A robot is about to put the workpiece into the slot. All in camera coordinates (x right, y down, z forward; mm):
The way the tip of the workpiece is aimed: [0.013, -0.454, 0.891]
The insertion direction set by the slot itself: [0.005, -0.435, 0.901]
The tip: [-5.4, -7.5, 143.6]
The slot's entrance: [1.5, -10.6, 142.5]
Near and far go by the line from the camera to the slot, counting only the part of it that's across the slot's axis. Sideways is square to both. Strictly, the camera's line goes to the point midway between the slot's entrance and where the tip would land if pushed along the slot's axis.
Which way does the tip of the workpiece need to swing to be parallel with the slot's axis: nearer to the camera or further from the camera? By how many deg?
further, 1°
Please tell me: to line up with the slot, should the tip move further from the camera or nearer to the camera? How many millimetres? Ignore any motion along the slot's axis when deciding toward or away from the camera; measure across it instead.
nearer, 3.6 mm
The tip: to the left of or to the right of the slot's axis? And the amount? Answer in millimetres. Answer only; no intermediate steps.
left, 6.8 mm
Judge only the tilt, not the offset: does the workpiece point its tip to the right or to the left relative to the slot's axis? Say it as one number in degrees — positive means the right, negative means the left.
0
